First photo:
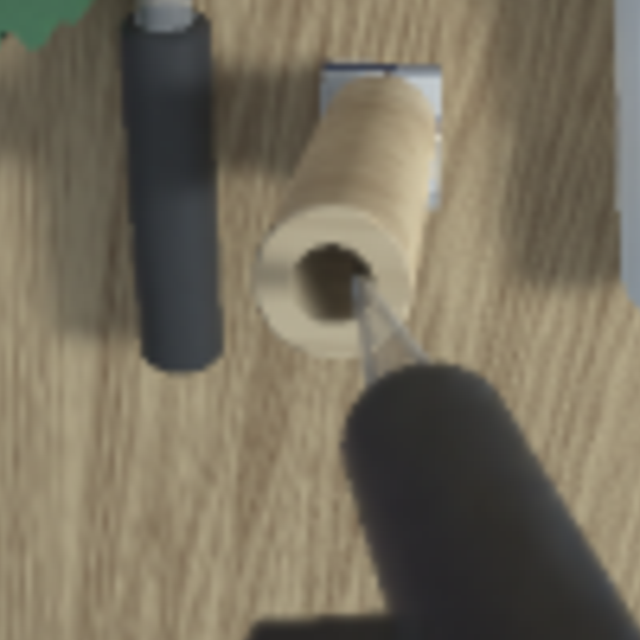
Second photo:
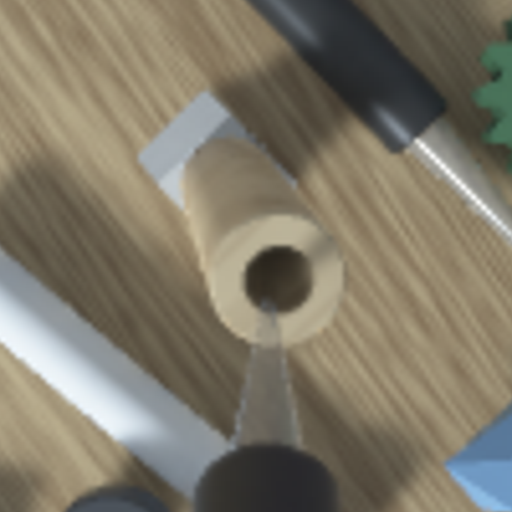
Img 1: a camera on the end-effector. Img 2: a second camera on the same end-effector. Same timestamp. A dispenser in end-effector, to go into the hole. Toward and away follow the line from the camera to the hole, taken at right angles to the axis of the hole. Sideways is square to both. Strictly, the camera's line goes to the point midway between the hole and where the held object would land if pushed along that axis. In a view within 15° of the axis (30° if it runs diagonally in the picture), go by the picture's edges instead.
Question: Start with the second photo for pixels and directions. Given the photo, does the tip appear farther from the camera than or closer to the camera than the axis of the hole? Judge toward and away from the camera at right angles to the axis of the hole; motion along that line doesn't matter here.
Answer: farther

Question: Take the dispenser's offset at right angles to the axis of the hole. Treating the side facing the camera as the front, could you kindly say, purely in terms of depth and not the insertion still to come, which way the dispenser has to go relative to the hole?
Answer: Toward the front

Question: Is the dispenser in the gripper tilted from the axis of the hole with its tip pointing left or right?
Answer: right

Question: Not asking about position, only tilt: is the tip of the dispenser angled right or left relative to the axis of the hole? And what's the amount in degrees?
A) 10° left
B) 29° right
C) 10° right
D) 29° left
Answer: C

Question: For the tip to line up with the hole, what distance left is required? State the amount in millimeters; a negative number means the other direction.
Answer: -3

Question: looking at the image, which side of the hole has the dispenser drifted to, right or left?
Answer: left

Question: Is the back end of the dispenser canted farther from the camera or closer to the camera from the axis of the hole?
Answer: farther

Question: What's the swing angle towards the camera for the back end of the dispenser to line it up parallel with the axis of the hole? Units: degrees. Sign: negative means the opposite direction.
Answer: 6
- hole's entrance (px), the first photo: (332, 284)
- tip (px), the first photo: (359, 281)
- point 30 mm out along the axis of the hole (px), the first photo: (302, 382)
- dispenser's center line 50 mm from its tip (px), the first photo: (430, 448)
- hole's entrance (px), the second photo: (278, 280)
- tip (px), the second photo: (267, 305)
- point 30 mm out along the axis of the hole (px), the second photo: (311, 344)
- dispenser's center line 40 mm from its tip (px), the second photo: (267, 460)
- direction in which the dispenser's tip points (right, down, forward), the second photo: [-0.03, -0.46, 0.89]
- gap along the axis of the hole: 2 mm
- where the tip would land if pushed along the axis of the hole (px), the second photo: (266, 302)
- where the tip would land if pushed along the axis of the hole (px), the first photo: (360, 277)

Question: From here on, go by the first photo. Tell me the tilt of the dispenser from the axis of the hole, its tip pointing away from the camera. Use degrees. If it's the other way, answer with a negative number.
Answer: 5

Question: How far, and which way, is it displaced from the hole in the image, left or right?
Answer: 3 mm right

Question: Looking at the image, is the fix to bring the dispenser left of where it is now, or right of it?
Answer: The fix is to bring it left.

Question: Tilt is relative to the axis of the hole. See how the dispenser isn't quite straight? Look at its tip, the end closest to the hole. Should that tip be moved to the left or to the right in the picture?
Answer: Right
